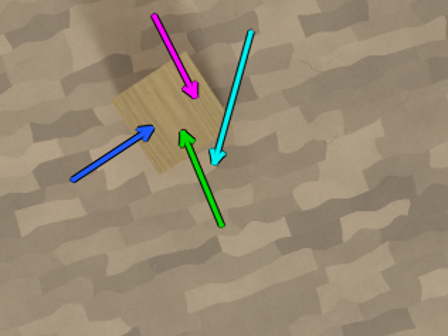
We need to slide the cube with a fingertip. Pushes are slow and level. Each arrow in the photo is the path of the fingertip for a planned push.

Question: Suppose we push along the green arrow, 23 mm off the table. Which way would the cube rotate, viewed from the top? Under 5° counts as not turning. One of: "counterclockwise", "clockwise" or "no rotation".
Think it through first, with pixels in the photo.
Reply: The push goes from [221, 225] to [182, 132].
In the photo, it goes mostly up.
The center of mass is at [174, 112].
The push's line passes through the center of mass.
Pushing up, through the center of mass, slides it with almost no turn.
Answer: no rotation
